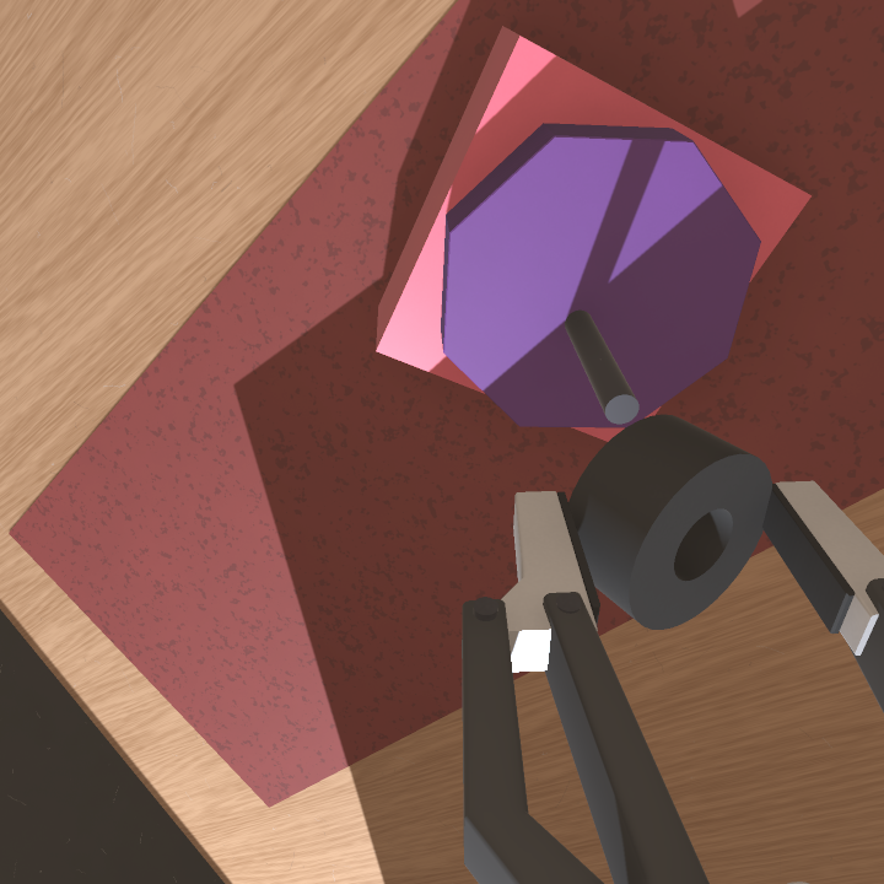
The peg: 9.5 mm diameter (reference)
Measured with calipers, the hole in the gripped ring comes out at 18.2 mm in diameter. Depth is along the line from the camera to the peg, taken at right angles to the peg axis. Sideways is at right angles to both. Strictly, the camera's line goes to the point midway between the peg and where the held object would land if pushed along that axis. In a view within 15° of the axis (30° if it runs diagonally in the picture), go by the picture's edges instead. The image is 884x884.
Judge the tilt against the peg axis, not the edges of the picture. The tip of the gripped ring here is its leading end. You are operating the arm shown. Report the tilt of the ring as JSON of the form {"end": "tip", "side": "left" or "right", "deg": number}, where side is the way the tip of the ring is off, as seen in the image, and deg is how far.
{"end": "tip", "side": "left", "deg": 27}

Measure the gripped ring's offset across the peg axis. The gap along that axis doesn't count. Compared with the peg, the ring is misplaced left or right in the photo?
Left

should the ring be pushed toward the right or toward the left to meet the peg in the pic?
toward the right

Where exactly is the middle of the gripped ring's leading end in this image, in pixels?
(632, 498)

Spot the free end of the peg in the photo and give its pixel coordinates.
(622, 409)

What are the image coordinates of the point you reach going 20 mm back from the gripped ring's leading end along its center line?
(698, 542)

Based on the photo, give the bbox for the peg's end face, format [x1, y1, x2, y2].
[605, 394, 639, 424]

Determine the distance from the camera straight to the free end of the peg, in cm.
20.8 cm

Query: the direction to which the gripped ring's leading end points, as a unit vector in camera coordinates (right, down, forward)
[-0.53, -0.42, 0.74]

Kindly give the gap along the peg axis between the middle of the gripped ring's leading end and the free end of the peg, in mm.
36 mm

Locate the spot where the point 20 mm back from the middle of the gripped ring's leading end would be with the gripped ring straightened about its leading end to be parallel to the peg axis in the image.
(657, 555)

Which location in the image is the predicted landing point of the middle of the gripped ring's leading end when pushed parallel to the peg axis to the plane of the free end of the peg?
(598, 421)
